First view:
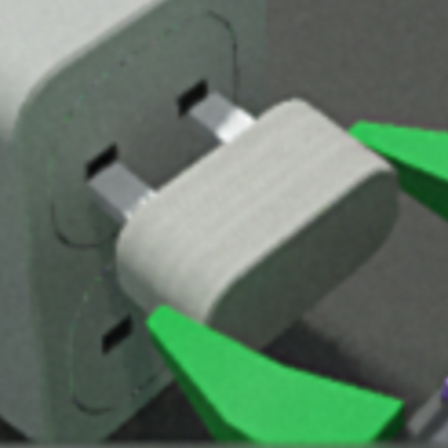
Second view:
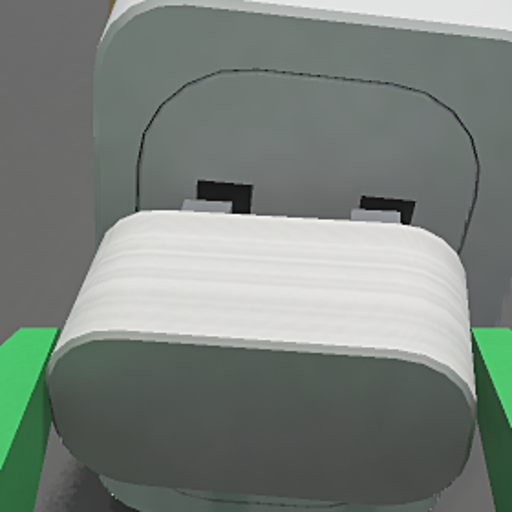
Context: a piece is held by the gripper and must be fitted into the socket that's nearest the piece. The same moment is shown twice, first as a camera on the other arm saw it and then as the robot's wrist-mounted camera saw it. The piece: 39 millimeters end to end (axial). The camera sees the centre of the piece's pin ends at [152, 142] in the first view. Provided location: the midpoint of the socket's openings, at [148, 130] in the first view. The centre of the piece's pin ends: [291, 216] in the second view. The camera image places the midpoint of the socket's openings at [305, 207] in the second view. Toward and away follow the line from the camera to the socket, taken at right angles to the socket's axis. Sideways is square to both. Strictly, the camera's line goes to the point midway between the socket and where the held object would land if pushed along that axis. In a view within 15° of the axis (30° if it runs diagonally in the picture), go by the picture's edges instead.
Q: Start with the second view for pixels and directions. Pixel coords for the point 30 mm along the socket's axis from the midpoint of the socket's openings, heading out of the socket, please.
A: [314, 342]
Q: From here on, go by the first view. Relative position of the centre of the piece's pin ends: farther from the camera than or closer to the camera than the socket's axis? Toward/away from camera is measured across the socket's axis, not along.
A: Closer
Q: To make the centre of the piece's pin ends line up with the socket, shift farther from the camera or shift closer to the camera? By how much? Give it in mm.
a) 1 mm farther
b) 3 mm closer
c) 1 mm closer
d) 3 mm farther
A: a
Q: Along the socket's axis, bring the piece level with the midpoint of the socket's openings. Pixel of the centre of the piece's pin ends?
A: [140, 135]
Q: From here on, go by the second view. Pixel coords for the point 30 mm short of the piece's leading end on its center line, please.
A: [266, 365]
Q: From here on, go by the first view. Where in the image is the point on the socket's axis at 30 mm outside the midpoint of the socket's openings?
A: [276, 204]
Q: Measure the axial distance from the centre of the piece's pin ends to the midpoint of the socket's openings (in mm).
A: 3 mm
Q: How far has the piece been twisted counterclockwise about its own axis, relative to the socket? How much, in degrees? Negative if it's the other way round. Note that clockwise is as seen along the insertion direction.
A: 6
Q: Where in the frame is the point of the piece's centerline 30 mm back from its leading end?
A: [268, 236]
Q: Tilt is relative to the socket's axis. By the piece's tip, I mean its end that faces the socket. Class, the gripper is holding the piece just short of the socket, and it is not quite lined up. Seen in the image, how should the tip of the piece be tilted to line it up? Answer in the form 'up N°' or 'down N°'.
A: down 7°
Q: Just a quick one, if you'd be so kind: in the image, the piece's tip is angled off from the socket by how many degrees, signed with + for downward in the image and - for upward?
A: -7°
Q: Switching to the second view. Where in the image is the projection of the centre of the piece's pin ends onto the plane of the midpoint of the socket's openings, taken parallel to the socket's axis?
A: [291, 205]
